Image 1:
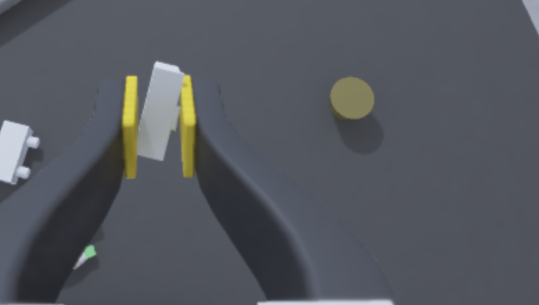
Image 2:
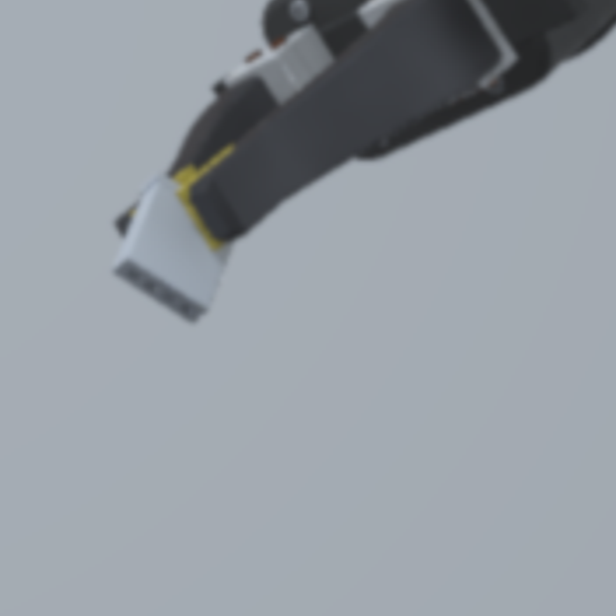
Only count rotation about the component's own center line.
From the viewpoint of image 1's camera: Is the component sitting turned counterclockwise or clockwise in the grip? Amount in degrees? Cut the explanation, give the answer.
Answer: 15 degrees clockwise
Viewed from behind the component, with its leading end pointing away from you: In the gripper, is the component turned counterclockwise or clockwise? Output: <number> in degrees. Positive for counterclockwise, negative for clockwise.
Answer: -15
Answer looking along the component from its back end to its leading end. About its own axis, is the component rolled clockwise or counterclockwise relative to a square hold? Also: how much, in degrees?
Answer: 15 degrees clockwise
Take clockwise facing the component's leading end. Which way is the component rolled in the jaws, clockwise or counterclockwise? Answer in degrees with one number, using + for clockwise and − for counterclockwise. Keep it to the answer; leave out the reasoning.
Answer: -15
